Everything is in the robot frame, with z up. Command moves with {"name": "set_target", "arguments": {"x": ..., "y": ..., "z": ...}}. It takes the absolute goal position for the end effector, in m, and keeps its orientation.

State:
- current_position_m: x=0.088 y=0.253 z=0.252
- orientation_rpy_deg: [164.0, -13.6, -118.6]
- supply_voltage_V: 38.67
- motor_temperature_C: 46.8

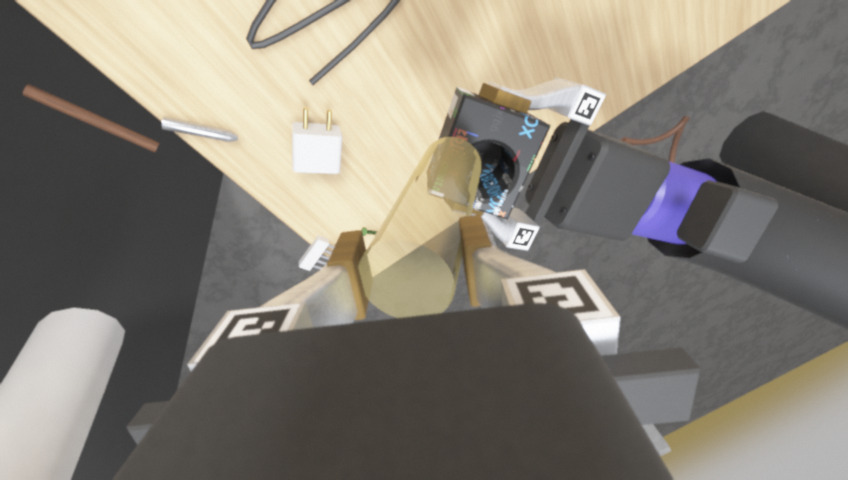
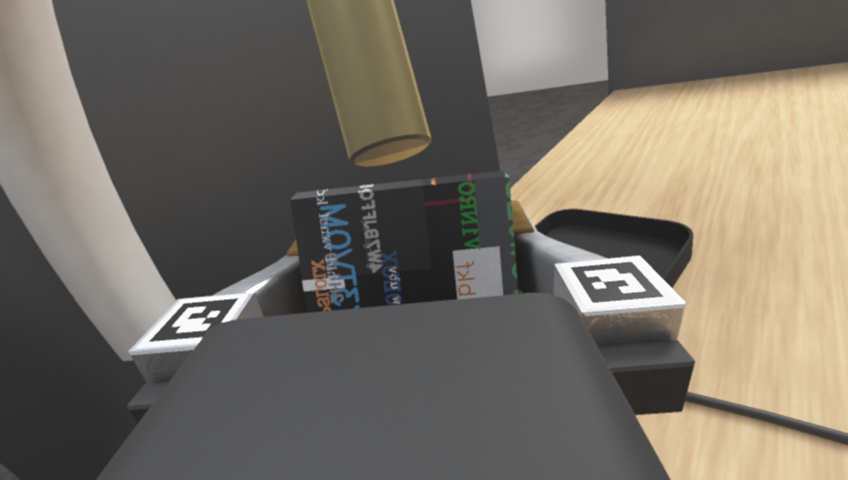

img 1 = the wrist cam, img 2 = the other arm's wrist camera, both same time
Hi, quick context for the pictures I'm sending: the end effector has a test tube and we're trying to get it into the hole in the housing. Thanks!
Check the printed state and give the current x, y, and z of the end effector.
x=0.088 y=0.253 z=0.252
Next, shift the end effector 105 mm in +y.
{"name": "set_target", "arguments": {"x": 0.088, "y": 0.358, "z": 0.252}}
